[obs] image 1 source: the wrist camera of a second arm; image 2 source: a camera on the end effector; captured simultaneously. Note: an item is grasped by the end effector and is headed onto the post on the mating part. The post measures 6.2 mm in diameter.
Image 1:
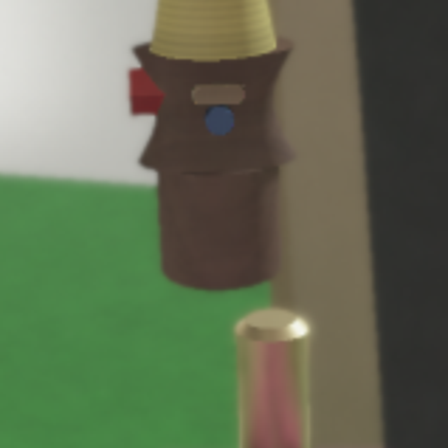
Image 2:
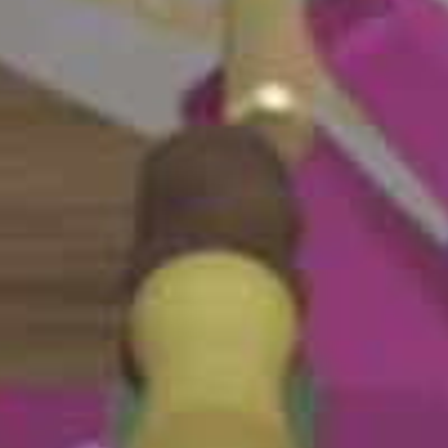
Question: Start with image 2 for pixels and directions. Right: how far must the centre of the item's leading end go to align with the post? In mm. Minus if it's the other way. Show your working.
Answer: Leading end at (214, 187), post at (268, 134)
Gap along the axis ≈ 4.2 mm
Pushed straight on, it lands at (214, 160)
Its miss has a component of 53.7 px left
Scale that way ≈ 14.46 px/mm
Offset = 53.7 / 14.46 = 3.7 mm
So: 3.7
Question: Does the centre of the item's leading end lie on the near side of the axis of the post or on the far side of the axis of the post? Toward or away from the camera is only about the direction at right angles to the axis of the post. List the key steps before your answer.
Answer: Image 2: leading end at (214, 187), post at (268, 134)
Image 1: leading end at (221, 270), post at (271, 318)
Let g be the gap along the axis, d the offset away from image 2's camera, and s the offset to the right in image 2
s ≈ -3.7 mm
In image 2 it looks 3.5 mm out along the axis: 0.42 g + 0.91 d + 0.02 s = 3.5
In image 1 it looks 4.2 mm out along the axis: 0.93 g - 0.29 d - 0.24 s = 4.2
Solving: g = 4.2 mm, d = 2.0 mm
So: Far side
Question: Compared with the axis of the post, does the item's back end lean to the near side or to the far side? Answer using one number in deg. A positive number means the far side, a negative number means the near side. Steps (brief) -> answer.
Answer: Leading end at (214, 187)
30 mm back along its center line: (211, 419)
If it were straight, that would be at (211, 421)
The difference has a component of 2.3 px to the near side
At about 15.07 px/mm, that's 2.3 / 15.07 = 0.2 mm
Its back end leans asin(0.2 / 30) = 0° that way
So: 0
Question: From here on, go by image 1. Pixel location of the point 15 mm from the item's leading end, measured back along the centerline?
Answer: (215, 98)
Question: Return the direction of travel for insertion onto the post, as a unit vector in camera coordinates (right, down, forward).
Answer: [0.02, 0.92, 0.38]
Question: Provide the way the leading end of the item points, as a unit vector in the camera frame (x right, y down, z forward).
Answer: [0.02, 0.93, 0.38]
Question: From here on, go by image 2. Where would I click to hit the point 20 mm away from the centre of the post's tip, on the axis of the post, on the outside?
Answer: (272, 272)
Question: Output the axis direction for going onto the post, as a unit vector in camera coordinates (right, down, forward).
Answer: [-0.03, -0.44, 0.90]
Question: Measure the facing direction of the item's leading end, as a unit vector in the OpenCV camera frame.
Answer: [-0.03, -0.44, 0.90]
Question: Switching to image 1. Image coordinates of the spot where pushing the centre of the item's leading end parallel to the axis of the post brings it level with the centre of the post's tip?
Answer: (223, 316)
